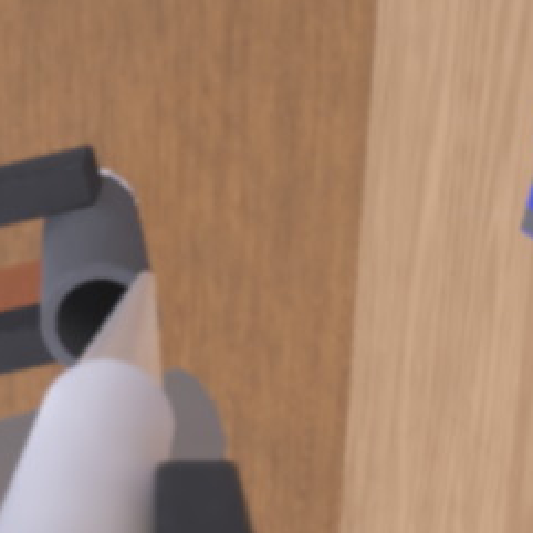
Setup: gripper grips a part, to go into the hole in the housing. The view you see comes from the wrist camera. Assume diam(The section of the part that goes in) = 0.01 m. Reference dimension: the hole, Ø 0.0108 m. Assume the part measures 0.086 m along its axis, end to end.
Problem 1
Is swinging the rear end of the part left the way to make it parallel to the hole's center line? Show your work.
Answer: Tip at [146, 279]
50 mm back along its center line: [103, 434]
If it were straight, that would be at [178, 446]
The difference has a component of 72.5 px left
At about 11.59 px/mm, that's 72.5 / 11.59 = 6.3 mm
Its rear end leans asin(6.3 / 50) = 7° that way, so its tip points right
Answer: No

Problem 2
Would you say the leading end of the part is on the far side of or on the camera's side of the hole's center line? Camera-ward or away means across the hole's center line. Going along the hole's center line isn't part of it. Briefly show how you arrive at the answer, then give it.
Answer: Tip at [146, 279], hole at [100, 322]
Gap along the axis ≈ 0.5 mm
Pushed straight in, it lands at [146, 278]
Its miss has a component of 37.3 px towards the camera
Scale that way ≈ 8.2 px/mm
Offset = 37.3 / 8.2 = 4.5 mm
Answer: Camera's side

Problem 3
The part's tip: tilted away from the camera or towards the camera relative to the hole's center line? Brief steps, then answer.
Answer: Tip at [146, 279]
50 mm back along its center line: [103, 434]
If it were straight, that would be at [178, 446]
The difference has a component of 21.0 px towards the camera
At about 10.71 px/mm, that's 21.0 / 10.71 = 2.0 mm
Its rear end leans asin(2.0 / 50) = 2° that way, so its tip points away from the camera
Answer: Away

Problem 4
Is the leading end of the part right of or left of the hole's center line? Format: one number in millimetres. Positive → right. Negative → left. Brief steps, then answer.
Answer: Tip at [146, 279], hole at [100, 322]
Gap along the axis ≈ 0.5 mm
Pushed straight in, it lands at [146, 278]
Its miss has a component of 51.2 px right
Scale that way ≈ 8.6 px/mm
Offset = 51.2 / 8.6 = 6.0 mm
Answer: +6.0
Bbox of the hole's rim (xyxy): [55, 278, 146, 365]
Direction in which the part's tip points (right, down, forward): [0.11, -0.31, 0.94]
